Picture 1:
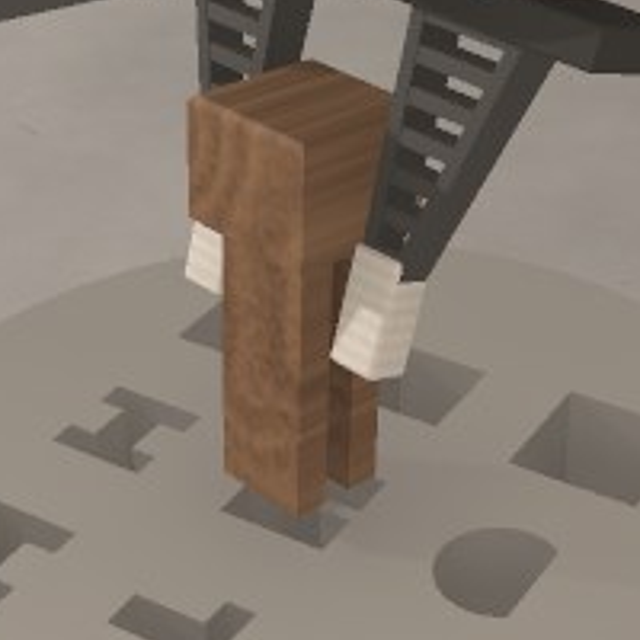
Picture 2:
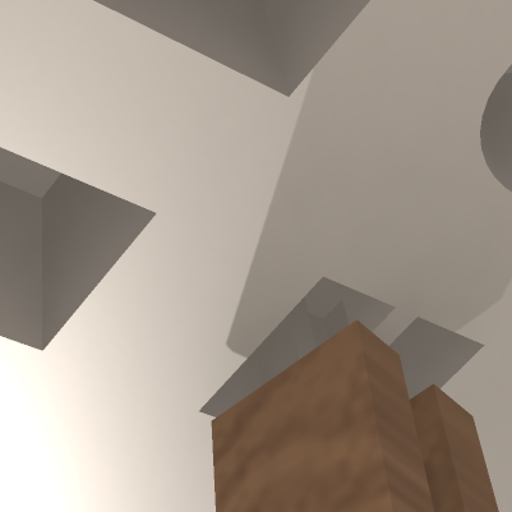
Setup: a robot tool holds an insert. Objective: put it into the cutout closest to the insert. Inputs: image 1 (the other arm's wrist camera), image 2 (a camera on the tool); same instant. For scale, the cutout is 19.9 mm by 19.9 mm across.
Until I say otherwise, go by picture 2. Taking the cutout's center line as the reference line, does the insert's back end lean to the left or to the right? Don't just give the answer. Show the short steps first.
Tip at (342, 414)
10 mm back along its center line: (357, 501)
If it were straight, that would be at (364, 505)
The difference has a component of 6.5 px to the left
At about 11.47 px/mm, that's 6.5 / 11.47 = 0.6 mm
Its back end leans asin(0.6 / 10) = 3° that way, so its tip points to the right
Answer: left
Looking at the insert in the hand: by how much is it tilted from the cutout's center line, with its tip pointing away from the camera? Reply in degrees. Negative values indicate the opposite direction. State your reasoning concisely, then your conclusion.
Tip at (342, 414)
10 mm back along its center line: (357, 501)
If it were straight, that would be at (364, 505)
The difference has a component of 5.3 px nearer to the camera
At about 6.92 px/mm, that's 5.3 / 6.92 = 0.8 mm
Its back end leans asin(0.8 / 10) = 5° that way, so its tip points further from the camera
Answer: 5
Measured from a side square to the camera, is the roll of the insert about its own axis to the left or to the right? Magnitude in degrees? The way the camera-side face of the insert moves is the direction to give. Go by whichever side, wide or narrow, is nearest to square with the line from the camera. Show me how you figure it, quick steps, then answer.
Across its tip, its midline runs from (277, 458) to (410, 368)
Square to the camera, that would run from (256, 428) to (428, 399)
So it's rolled about 33° to the left
Answer: left, 33 degrees
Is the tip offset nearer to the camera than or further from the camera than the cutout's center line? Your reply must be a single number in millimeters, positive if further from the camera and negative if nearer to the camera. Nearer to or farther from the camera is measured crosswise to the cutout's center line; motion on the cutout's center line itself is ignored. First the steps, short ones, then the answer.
Picture 2: tip at (342, 414), cutout at (342, 378)
Picture 1: tip at (299, 476), cutout at (304, 496)
Let g be the gap along the axis, d the offset away from picture 2's camera, and s the offset to the right in picture 2
s ≈ -0.8 mm
In picture 2 it looks 3.2 mm out along the axis: 0.77 g + 0.63 d = 3.2
In picture 1 it looks -0.6 mm across the axis (right is positive): -0.98 d + 0.2 s = -0.6
Solving: g = 3.8 mm, d = 0.4 mm
Answer: 0.4
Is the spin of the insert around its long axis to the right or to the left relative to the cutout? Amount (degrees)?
right, 13 degrees
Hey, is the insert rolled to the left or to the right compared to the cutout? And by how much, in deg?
right, 13 degrees
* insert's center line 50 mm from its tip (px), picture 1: (305, 198)
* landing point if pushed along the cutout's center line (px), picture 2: (335, 383)
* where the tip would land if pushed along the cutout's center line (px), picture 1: (300, 493)
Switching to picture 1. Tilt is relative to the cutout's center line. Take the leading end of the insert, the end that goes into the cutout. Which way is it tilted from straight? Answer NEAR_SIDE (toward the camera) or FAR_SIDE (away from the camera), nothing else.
NEAR_SIDE
